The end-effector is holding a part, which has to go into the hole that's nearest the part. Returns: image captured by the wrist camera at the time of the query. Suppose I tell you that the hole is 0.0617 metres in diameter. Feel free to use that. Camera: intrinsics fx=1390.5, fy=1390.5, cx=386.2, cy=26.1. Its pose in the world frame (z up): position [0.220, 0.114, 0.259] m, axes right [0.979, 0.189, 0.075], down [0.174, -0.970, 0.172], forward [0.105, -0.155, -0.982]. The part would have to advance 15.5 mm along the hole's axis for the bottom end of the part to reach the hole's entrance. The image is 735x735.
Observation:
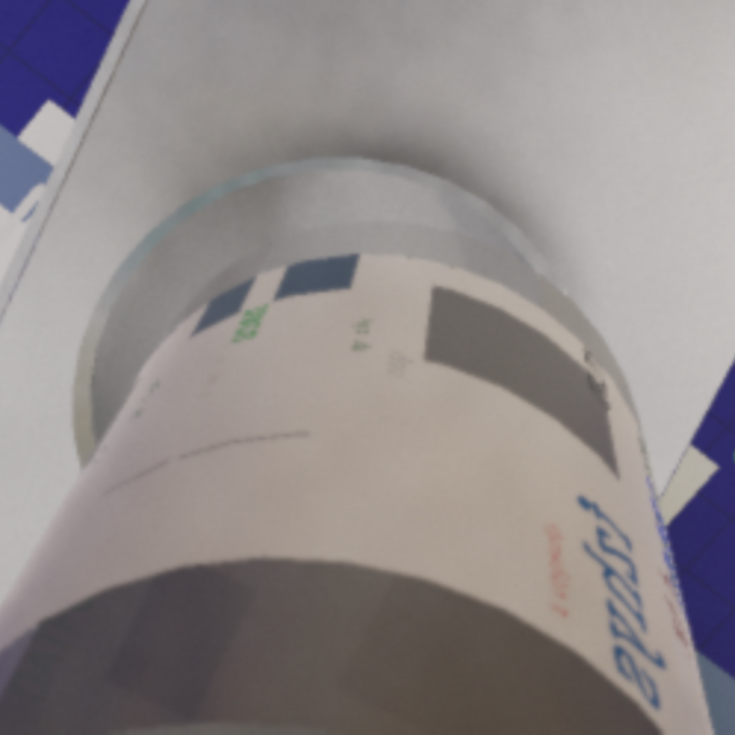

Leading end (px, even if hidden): [384, 461]
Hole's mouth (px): [334, 407]
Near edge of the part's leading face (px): [359, 233]
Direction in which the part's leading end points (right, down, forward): [0.08, -0.17, 0.98]
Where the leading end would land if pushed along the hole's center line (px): [376, 403]
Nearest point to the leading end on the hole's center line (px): [339, 466]

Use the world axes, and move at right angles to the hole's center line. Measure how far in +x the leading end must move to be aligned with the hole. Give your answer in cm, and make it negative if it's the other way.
-0.51

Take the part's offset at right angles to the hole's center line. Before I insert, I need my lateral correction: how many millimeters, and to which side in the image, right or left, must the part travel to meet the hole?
5.3 mm, left

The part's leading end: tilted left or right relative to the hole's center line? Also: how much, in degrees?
Right, 9 deg

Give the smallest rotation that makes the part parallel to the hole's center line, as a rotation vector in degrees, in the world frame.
[-2, 8, 0]

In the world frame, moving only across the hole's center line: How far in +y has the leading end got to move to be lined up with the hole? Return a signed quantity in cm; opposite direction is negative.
-0.15

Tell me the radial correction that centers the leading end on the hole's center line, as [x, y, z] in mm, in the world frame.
[-5.1, -1.5, 0.0]

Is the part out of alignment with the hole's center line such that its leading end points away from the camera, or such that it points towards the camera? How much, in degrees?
Away, 1 deg
